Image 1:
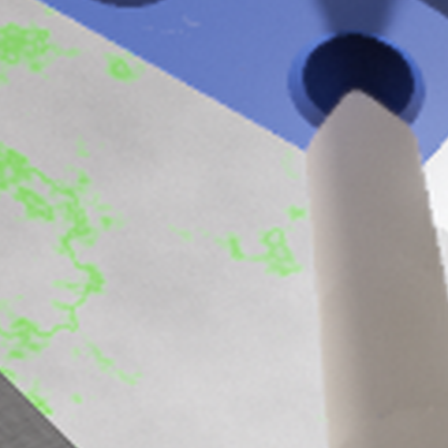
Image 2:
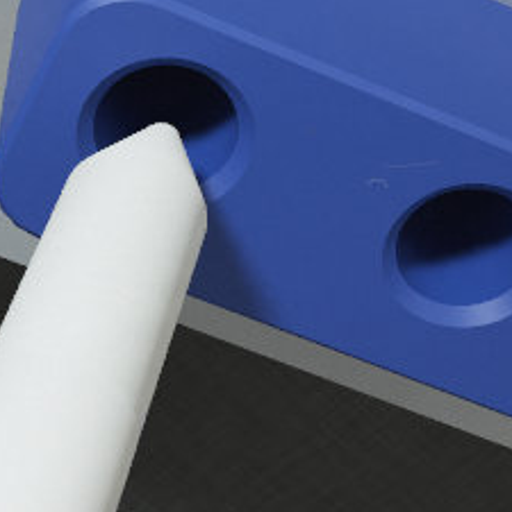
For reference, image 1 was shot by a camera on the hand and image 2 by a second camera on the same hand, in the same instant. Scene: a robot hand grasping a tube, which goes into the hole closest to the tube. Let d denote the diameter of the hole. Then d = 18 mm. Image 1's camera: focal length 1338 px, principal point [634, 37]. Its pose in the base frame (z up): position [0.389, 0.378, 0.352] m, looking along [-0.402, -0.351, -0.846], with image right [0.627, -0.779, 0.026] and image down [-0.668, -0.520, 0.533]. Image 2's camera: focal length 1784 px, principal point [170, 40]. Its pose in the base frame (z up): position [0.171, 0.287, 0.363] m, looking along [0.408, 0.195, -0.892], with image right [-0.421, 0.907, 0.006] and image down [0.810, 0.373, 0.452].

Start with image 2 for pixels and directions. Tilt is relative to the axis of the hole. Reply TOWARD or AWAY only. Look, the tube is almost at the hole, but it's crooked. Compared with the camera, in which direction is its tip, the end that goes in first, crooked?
TOWARD
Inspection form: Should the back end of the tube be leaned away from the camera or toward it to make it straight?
The back end should be leaned 4° toward the camera.
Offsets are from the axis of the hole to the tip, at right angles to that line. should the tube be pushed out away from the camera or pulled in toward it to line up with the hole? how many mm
pushed out away from the camera, 1.2 mm
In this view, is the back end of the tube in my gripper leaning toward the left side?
Yes
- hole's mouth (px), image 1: [356, 87]
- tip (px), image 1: [355, 102]
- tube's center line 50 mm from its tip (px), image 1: [385, 313]
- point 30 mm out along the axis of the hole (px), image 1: [324, 207]
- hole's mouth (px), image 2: [165, 136]
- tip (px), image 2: [163, 137]
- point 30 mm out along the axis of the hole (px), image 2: [166, 276]
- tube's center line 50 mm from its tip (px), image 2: [54, 417]
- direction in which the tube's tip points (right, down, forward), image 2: [0.21, -0.50, 0.84]
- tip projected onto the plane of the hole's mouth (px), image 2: [162, 128]
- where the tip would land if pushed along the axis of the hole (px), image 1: [357, 94]
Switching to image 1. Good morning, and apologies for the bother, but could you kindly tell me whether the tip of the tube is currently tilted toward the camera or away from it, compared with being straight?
Away
